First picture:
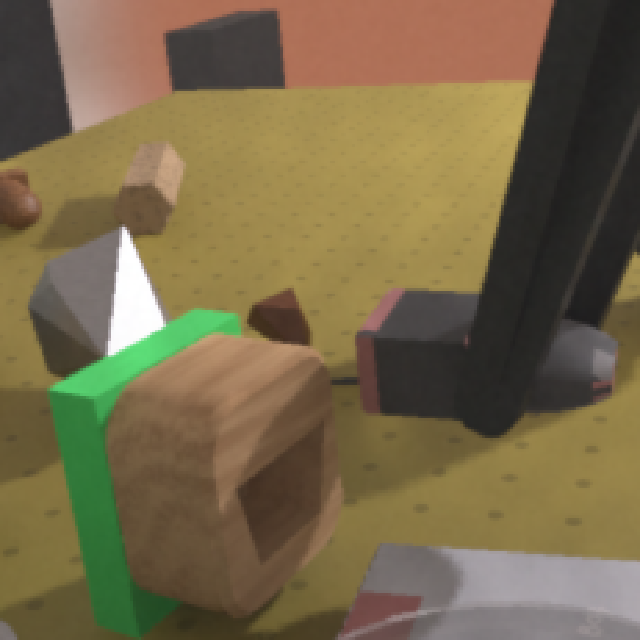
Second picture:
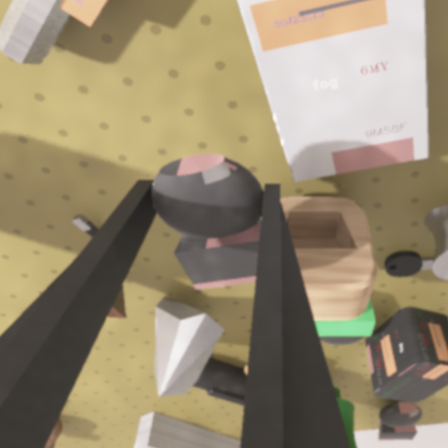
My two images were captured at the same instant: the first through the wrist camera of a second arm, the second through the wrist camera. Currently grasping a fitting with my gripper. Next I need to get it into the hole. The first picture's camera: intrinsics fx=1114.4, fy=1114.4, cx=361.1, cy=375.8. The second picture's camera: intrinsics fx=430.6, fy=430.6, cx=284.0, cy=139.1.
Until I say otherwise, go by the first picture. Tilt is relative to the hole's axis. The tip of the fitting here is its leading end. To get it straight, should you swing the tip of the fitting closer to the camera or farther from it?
farther
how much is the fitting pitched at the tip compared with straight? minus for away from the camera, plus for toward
+15°
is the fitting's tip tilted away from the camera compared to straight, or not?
no
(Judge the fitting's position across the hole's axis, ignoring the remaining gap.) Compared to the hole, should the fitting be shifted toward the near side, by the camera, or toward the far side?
Toward the near side, 15.6 mm.
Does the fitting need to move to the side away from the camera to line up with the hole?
No
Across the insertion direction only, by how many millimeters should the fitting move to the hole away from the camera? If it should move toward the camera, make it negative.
-15.6 mm
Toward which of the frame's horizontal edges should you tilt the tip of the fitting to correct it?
Toward the top edge
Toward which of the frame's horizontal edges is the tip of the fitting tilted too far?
Toward the bottom edge
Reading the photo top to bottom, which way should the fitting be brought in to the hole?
Toward the bottom
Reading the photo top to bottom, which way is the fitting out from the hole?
Toward the top
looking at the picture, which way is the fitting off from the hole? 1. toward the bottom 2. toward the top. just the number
2
